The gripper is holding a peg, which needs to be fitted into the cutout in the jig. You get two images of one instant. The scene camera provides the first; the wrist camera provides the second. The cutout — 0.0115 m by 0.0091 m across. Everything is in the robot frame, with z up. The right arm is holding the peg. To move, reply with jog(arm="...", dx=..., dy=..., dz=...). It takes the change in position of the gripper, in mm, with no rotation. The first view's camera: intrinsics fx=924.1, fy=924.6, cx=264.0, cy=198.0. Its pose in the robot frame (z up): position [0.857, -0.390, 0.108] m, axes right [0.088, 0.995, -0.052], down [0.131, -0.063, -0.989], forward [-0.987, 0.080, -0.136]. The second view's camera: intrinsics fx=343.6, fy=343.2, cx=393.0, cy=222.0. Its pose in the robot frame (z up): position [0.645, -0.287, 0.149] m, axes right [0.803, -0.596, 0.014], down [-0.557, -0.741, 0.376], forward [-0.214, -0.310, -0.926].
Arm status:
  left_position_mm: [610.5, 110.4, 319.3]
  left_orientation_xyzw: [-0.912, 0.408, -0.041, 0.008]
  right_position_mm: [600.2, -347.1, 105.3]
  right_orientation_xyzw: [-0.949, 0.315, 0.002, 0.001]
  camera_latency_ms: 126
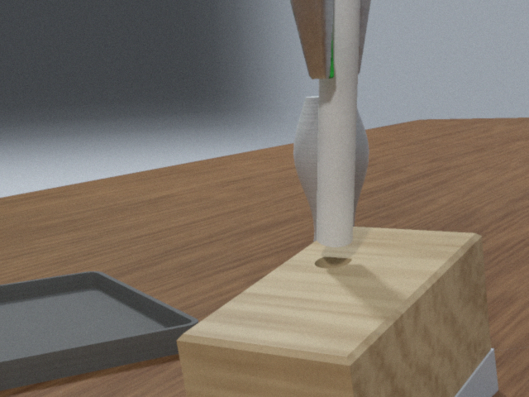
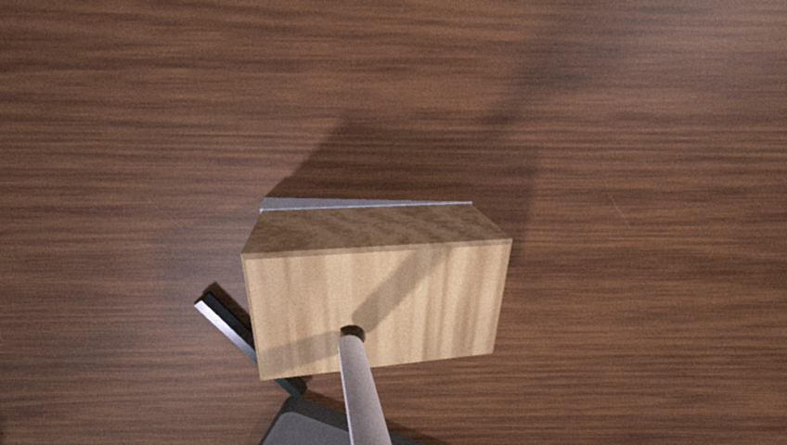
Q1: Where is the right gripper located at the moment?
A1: [600.2, -347.1, 105.3]
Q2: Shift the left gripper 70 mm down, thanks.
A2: jog(arm="left", dx=0.0, dy=0.0, dz=-70.0)
